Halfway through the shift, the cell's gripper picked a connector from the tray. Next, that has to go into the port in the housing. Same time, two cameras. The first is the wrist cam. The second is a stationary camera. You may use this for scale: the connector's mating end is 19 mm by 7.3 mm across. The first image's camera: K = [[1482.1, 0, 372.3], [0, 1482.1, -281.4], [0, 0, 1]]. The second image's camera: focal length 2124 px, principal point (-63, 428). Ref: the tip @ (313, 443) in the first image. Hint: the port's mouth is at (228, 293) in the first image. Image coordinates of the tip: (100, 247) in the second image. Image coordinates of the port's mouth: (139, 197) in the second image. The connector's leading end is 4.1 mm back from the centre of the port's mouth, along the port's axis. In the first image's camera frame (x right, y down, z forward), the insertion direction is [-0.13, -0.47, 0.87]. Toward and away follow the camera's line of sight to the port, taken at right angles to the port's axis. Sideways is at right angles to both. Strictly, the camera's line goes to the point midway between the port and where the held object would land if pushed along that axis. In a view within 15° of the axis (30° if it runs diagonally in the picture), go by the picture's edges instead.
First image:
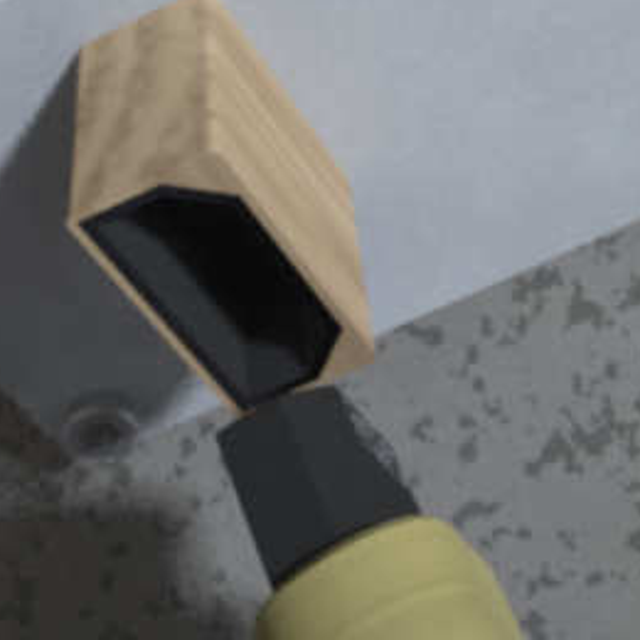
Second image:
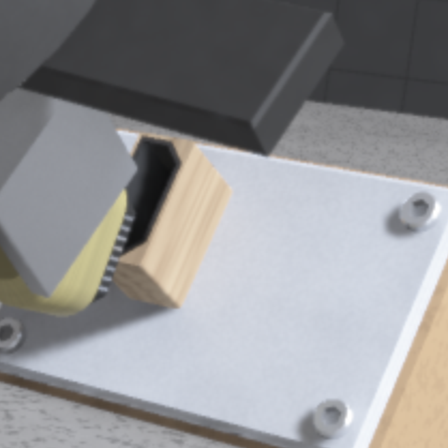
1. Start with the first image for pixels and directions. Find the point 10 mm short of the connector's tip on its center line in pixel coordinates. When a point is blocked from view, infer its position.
(378, 600)
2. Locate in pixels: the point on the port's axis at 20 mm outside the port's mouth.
(244, 607)
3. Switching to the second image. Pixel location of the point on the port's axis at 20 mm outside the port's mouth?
(83, 134)
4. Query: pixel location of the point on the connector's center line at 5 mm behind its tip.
(88, 243)
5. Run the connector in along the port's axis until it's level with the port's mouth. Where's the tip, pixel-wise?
(112, 259)
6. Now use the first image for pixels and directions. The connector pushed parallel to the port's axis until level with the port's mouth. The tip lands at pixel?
(308, 389)
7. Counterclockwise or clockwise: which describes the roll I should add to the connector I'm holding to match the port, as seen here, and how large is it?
Counterclockwise, 5°.
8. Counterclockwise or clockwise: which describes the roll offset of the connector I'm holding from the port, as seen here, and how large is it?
Clockwise, 5°.
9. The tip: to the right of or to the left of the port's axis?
right
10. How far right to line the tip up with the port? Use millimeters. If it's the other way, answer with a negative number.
-5
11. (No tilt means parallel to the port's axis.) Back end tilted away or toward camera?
away
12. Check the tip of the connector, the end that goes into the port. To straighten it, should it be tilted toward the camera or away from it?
Away from it
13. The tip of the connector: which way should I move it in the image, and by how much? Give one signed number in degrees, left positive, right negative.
-17°
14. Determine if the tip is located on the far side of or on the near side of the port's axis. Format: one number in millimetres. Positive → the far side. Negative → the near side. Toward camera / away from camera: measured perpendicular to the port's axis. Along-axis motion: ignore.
10
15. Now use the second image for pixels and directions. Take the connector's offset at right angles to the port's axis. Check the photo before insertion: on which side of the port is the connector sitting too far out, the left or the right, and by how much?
The left, 10 mm
